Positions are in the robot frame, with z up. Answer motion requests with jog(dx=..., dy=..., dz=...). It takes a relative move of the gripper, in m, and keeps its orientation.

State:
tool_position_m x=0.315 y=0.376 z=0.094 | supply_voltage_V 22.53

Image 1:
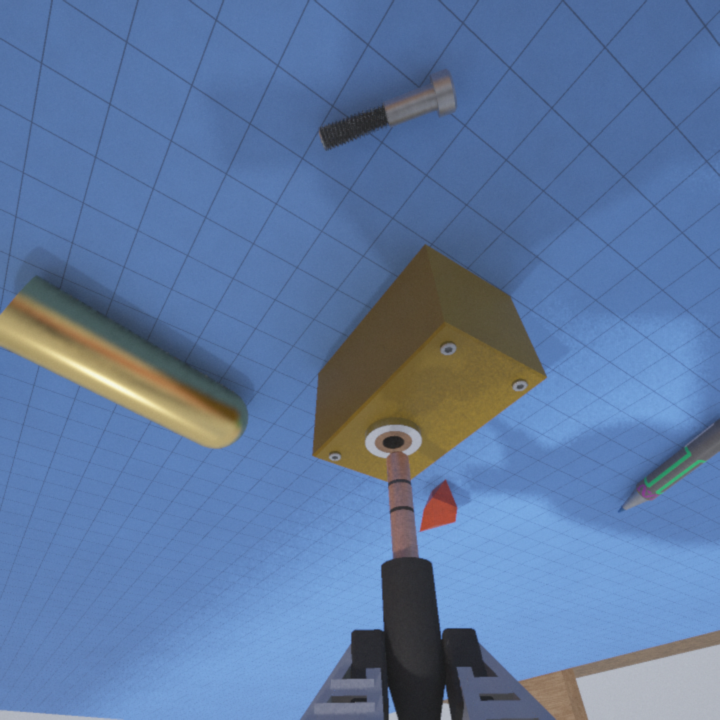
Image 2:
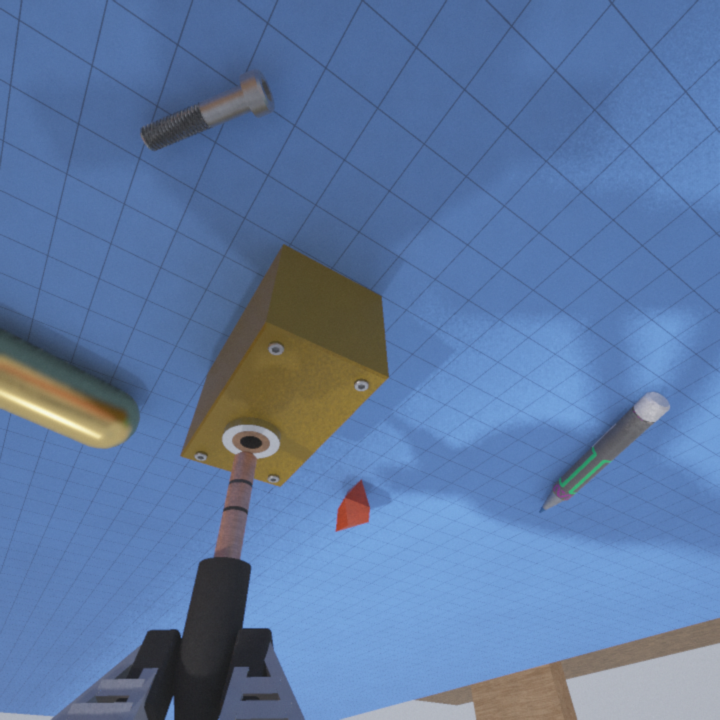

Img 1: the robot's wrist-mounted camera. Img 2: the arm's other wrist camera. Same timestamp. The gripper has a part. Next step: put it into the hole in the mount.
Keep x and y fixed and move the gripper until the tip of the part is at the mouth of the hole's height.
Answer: jog(dx=0.000, dy=0.000, dz=-0.007)
